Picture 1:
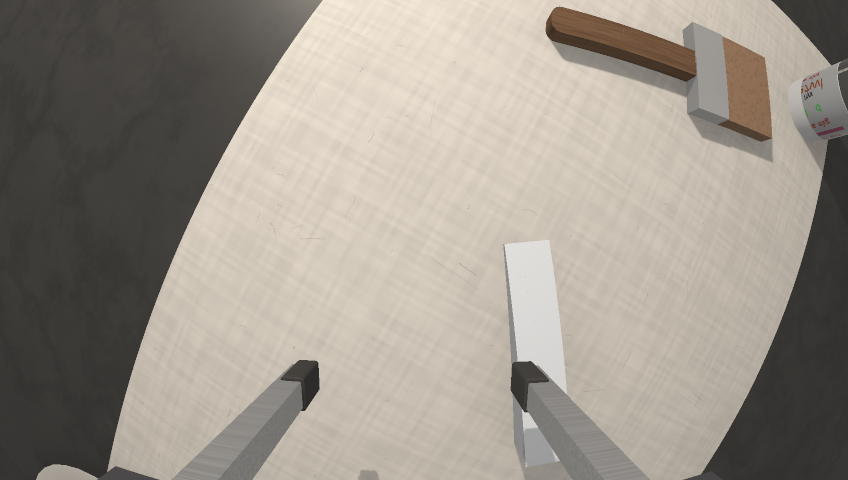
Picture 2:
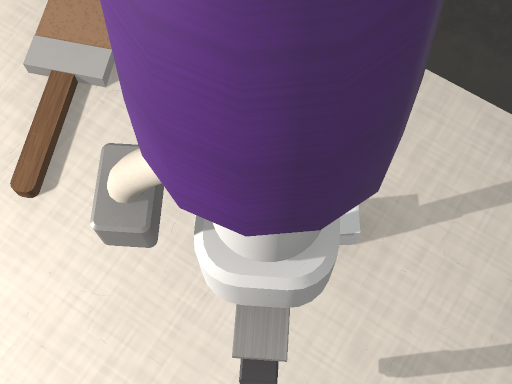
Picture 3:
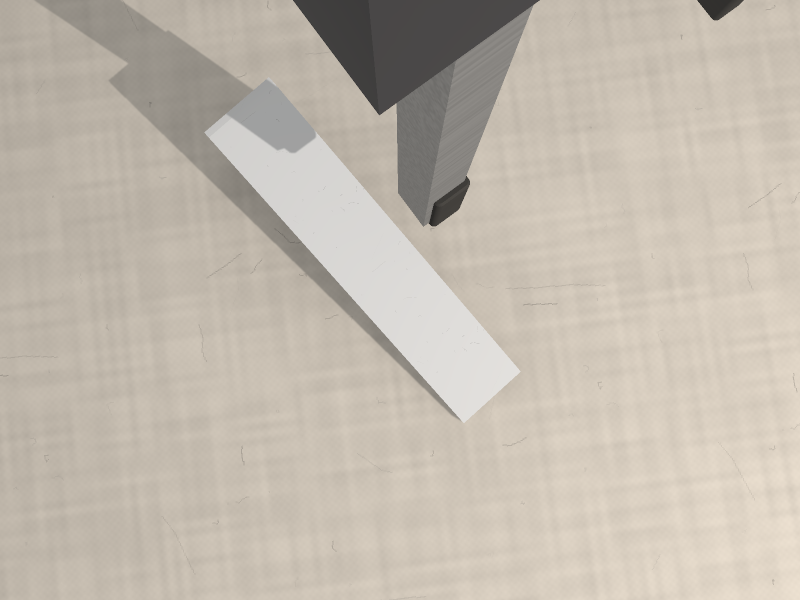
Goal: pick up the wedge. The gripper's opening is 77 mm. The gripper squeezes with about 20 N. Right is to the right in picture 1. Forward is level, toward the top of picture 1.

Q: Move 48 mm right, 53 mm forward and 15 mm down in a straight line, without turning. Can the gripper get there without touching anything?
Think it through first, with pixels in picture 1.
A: Path of the gripper's tip: [415, 378] to [528, 243]
Height above the table: 51 mm to 36 mm
Nothing is in the way.
Answer: Yes.
